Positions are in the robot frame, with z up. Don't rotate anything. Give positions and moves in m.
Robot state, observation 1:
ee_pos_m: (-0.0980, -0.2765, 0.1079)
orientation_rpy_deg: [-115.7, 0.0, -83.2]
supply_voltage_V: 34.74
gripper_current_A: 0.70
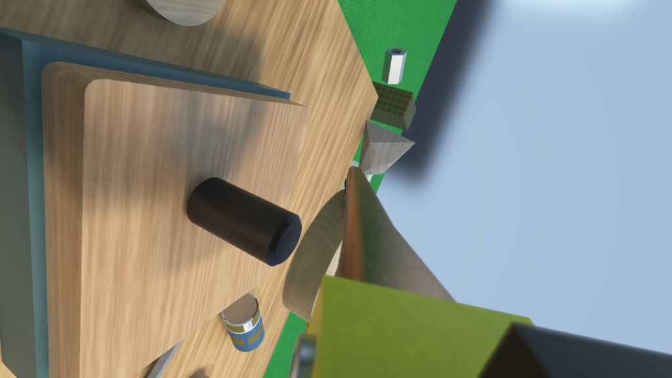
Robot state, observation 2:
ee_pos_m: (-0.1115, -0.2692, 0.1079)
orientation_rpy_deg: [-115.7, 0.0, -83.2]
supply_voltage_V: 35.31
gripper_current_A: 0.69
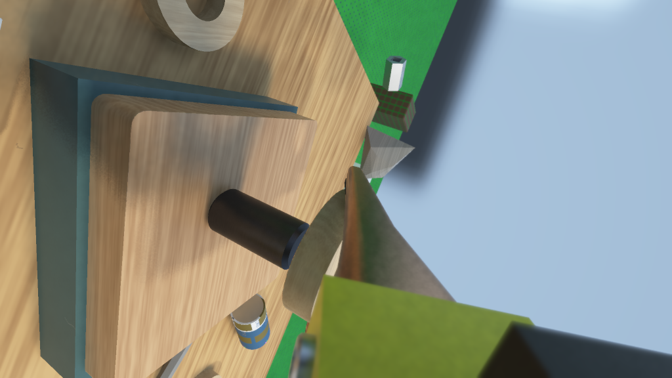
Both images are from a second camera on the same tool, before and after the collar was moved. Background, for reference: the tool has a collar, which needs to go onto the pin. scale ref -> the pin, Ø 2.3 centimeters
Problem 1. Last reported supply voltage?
35.31 V
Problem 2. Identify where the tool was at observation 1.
(-0.0980, -0.2765, 0.1079)
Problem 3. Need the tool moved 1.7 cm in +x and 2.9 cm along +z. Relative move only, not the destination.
(0.0170, 0.0000, 0.0290)
